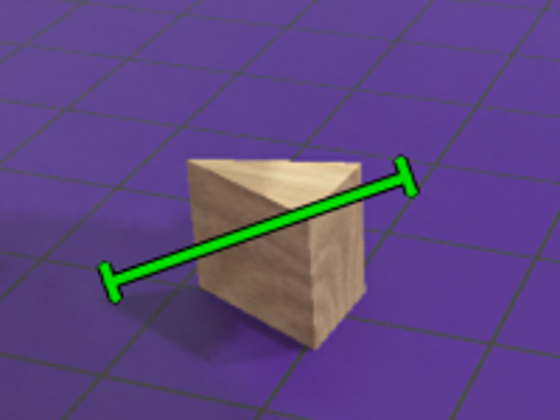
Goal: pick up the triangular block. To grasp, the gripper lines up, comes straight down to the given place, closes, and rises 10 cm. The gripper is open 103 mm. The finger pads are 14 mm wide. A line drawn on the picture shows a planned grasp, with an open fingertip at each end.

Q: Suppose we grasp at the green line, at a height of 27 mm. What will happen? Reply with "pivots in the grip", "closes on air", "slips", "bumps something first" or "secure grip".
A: secure grip
